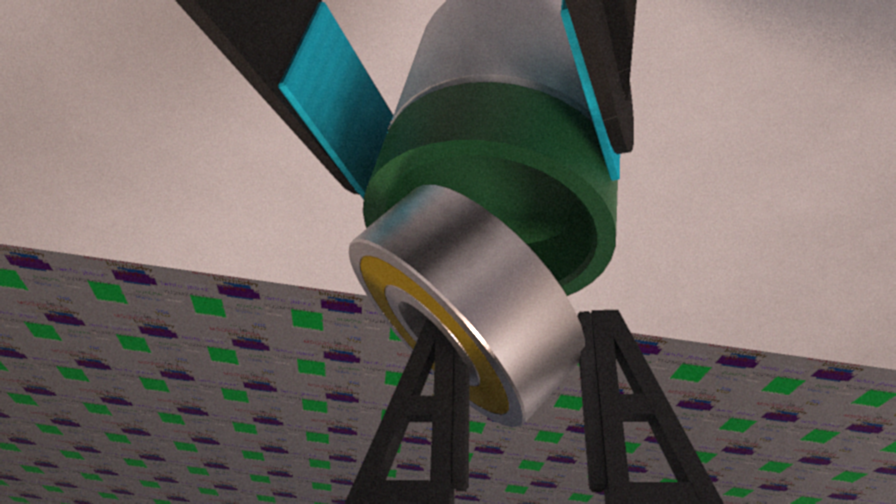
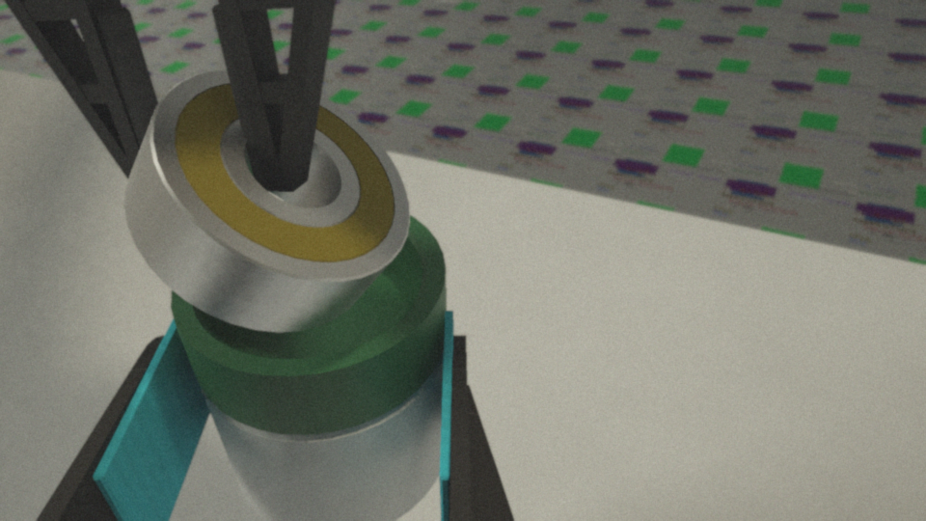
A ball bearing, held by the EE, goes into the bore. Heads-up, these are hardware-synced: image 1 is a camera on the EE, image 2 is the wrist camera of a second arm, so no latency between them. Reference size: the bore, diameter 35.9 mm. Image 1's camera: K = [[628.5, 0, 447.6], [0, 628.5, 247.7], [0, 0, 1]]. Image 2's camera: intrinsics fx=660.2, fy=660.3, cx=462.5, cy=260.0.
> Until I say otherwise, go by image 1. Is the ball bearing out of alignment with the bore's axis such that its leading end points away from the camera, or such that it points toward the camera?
toward
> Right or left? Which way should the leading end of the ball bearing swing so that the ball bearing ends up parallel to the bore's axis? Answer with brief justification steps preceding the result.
Leading end at (489, 280)
10 mm back along its center line: (443, 324)
If it were straight, that would be at (479, 337)
The difference has a component of 38.5 px left
At about 7.01 px/mm, that's 38.5 / 7.01 = 5.5 mm
Its tail end leans asin(5.5 / 10) = 33° that way, so its leading end points right
So: left
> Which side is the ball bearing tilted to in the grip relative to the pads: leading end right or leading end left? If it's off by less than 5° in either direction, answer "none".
right
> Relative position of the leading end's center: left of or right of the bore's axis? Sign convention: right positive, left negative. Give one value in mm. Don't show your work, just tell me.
2.0
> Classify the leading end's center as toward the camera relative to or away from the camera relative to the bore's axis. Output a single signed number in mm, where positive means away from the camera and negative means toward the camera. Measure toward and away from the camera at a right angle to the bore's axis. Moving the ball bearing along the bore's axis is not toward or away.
-6.5
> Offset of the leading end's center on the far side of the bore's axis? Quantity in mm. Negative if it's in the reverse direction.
-6.5
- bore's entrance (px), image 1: (485, 235)
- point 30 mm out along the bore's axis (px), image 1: (454, 396)
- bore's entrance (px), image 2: (312, 271)
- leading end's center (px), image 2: (259, 223)
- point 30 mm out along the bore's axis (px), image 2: (279, 101)
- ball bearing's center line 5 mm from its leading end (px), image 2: (273, 202)
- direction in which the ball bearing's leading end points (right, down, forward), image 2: [-0.56, 0.55, 0.62]
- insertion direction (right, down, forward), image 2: [0.00, 0.76, 0.64]
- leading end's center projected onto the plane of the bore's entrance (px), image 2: (276, 292)
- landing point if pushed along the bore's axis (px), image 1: (501, 213)
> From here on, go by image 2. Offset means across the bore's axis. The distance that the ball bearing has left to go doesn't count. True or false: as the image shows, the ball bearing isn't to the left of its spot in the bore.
False
